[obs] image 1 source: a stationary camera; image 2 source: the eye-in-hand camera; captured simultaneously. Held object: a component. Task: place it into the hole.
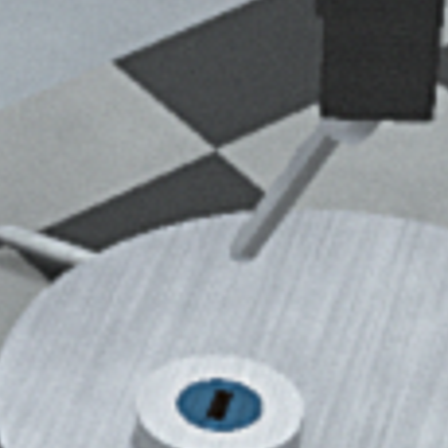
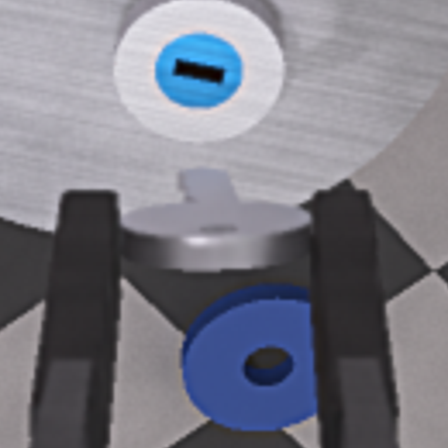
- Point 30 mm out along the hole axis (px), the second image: [196, 198]
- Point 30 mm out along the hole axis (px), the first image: [228, 237]
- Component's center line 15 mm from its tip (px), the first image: [289, 183]
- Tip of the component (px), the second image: [199, 176]
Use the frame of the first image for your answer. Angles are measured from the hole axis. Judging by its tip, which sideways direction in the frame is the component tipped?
Left
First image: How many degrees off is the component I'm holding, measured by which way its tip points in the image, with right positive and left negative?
-27°
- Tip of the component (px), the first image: [236, 256]
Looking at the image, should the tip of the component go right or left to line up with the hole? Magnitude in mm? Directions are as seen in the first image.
1.2 mm left
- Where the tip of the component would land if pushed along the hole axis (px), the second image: [201, 64]
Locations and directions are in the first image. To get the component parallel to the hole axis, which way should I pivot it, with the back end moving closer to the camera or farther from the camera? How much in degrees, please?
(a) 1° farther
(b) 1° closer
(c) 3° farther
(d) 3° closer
c
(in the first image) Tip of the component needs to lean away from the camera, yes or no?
No
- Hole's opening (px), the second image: [199, 71]
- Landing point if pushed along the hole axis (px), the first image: [227, 407]
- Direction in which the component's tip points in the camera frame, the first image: [-0.43, 0.69, 0.59]
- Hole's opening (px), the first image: [219, 405]
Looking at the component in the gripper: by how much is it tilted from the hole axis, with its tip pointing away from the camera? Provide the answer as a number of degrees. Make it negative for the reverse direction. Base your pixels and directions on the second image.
27
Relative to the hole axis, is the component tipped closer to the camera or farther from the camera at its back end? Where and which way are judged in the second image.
Closer
